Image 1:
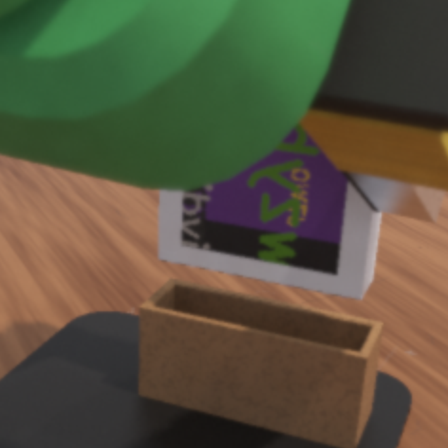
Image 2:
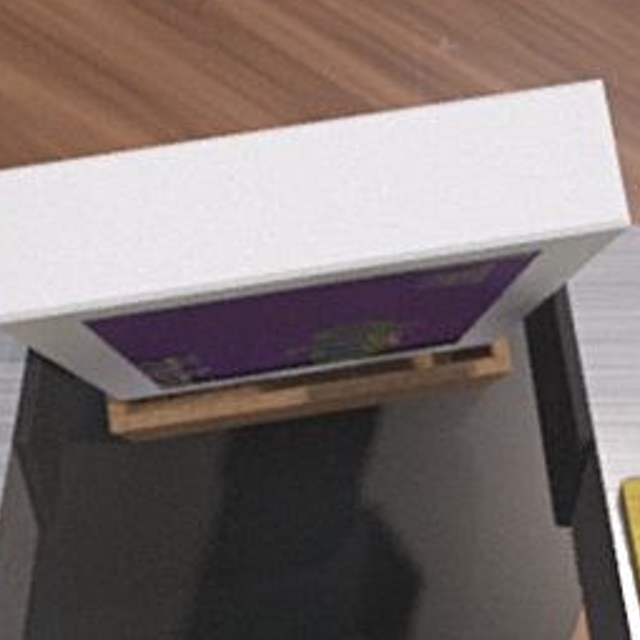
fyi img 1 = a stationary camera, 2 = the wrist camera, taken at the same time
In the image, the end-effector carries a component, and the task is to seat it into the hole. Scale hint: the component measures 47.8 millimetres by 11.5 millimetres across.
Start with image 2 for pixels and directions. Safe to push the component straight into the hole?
Yes. It's lined up and straight, so slide it straight in.
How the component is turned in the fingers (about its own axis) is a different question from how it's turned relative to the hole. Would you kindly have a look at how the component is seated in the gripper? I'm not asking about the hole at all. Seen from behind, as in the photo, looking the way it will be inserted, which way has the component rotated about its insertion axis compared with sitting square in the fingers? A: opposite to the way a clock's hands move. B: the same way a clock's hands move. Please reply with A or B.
A
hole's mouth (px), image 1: (260, 314)
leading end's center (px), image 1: (263, 270)
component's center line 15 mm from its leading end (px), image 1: (268, 209)
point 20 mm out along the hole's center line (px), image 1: (266, 235)
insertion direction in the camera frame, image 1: [-0.04, 0.90, 0.43]
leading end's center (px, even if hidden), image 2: (302, 327)
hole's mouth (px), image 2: (302, 335)
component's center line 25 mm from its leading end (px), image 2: (302, 295)
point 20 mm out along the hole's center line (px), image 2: (301, 313)
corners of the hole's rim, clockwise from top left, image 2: (111, 314), (475, 258), (493, 357), (125, 414)
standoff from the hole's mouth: 12 mm
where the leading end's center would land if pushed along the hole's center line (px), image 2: (302, 338)
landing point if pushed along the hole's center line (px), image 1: (260, 315)
